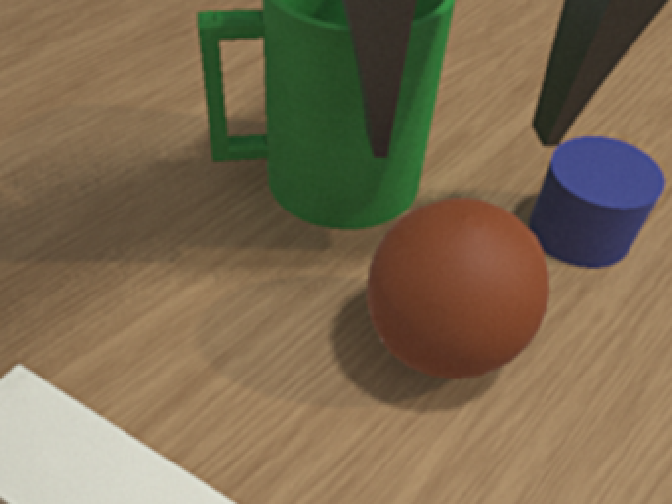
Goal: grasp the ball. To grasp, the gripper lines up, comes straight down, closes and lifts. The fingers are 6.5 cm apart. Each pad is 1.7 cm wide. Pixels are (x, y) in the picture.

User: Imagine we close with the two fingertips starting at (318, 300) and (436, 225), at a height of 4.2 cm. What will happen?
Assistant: A finger hits the ball on the way in.
